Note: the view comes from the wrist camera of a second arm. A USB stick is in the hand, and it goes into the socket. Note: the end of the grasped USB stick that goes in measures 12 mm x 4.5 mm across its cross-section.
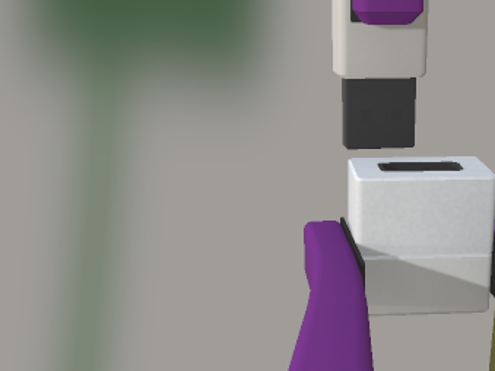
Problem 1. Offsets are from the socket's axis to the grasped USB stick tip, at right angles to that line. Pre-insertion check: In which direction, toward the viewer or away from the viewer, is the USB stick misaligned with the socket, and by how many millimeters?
Away from the viewer, 5.3 mm
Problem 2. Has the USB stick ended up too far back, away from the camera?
Yes
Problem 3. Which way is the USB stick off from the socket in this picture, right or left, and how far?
Left, 7.3 mm
